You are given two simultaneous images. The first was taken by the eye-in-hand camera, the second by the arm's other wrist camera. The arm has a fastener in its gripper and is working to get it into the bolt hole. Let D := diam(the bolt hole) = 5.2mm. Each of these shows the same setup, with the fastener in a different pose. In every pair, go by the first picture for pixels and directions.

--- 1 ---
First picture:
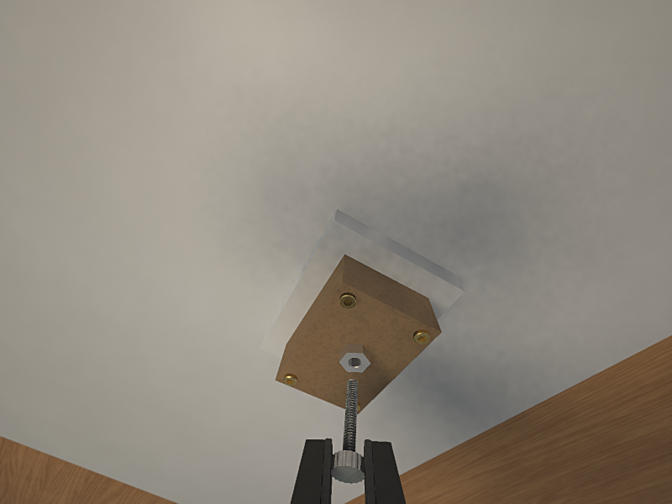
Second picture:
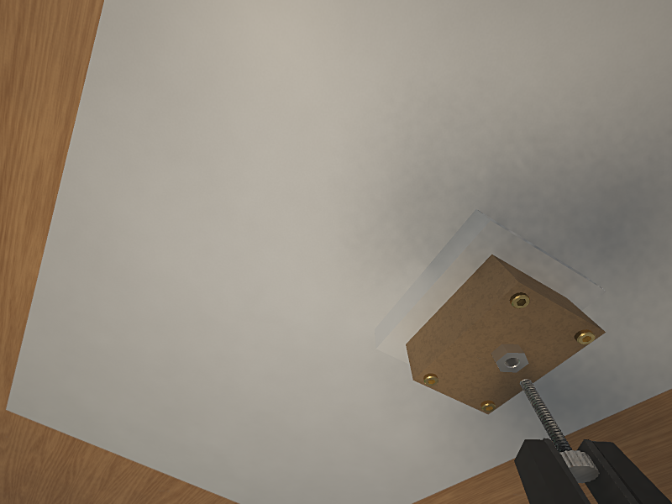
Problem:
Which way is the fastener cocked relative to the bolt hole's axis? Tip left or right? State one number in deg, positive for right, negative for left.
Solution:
+2
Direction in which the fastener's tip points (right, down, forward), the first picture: [0.10, -0.47, 0.88]

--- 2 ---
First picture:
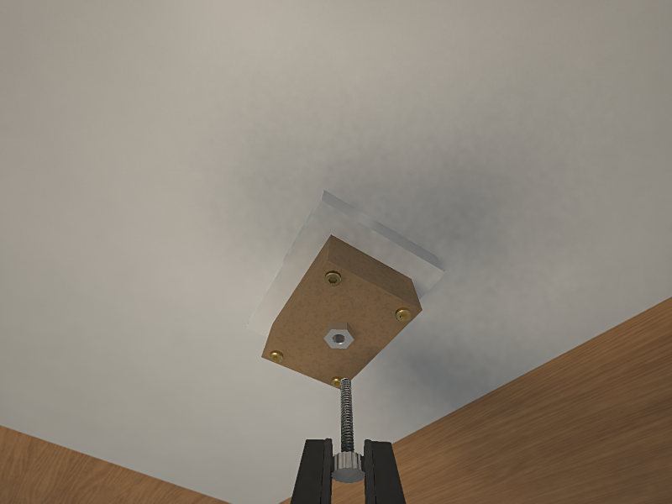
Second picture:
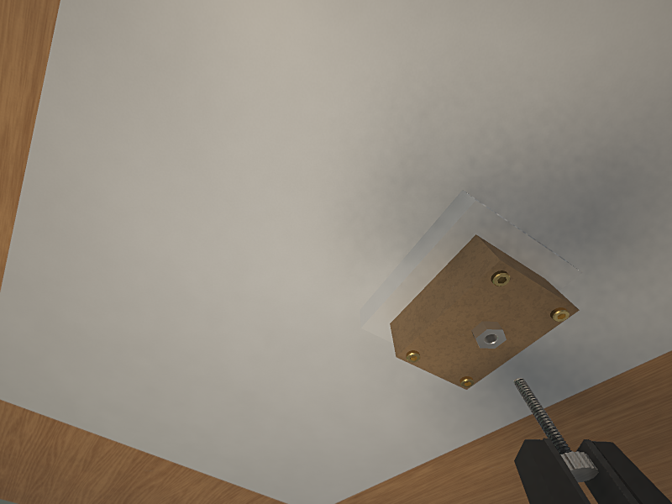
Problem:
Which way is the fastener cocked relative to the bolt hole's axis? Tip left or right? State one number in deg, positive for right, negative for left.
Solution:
-2
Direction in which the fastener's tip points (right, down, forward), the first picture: [0.01, -0.50, 0.87]
